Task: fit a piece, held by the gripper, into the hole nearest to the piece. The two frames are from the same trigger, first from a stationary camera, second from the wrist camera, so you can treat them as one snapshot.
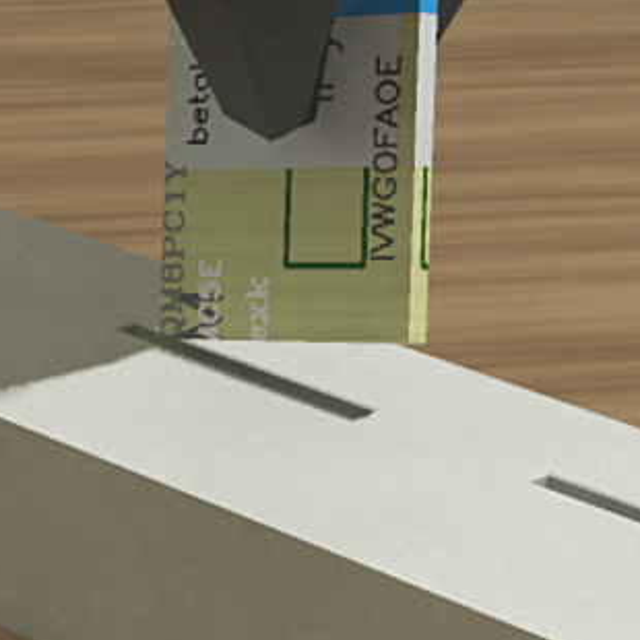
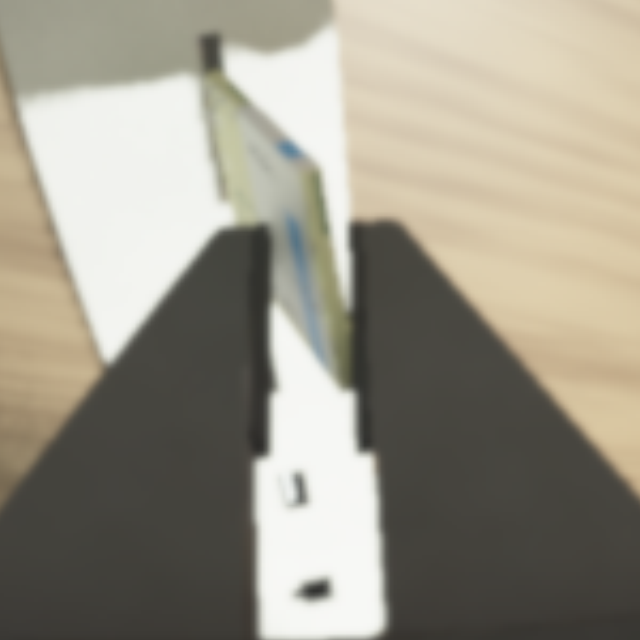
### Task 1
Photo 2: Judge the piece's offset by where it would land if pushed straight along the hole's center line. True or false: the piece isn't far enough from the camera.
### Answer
False
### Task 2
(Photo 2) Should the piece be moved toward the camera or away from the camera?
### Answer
toward the camera
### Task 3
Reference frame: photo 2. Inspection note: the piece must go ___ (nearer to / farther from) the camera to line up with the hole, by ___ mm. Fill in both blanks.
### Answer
Nearer to, 4.1 mm
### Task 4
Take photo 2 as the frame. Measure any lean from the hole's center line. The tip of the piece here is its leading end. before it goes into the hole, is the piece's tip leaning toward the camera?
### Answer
no
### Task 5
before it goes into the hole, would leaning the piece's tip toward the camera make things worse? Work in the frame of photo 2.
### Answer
no
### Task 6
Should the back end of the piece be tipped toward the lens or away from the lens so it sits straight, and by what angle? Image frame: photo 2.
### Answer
Away from the lens, 15°
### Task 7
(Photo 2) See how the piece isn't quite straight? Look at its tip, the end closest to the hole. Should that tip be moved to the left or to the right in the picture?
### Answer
Right
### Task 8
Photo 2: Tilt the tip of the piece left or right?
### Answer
Right
